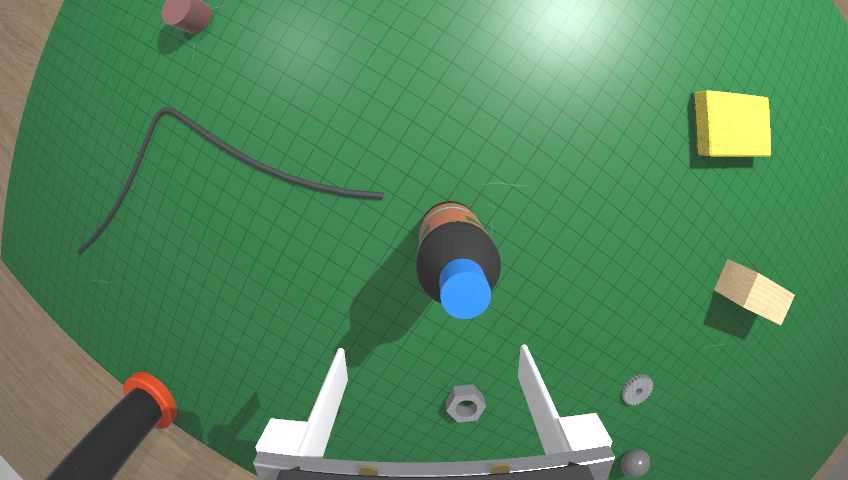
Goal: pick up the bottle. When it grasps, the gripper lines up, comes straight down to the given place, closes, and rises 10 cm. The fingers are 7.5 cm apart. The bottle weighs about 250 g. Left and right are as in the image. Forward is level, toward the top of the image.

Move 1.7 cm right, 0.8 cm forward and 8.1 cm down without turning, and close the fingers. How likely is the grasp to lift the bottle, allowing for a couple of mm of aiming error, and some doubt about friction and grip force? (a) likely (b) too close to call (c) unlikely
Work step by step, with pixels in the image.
Open fingertips: (397, 284) and (518, 281)
Their height above the table: 14.5 cm
Way in: clear.
The fingers overlap it by 2.7 cm from their tips.
Width at the pads: 2.7 cm
Once gripped, the pads press on it head-on.
Weight: about 250 g
Center of mass: (454, 249), 0.2 cm horizontally from the middle of where it's gripped
The pads can hold that.
Answer: a

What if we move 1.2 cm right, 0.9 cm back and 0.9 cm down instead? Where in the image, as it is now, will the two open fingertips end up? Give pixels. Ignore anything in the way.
(377, 371) and (538, 366)

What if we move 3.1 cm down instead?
(358, 333) and (506, 330)

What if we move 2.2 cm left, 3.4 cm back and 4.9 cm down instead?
(331, 368) and (459, 368)

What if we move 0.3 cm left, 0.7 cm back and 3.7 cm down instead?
(355, 339) and (497, 336)
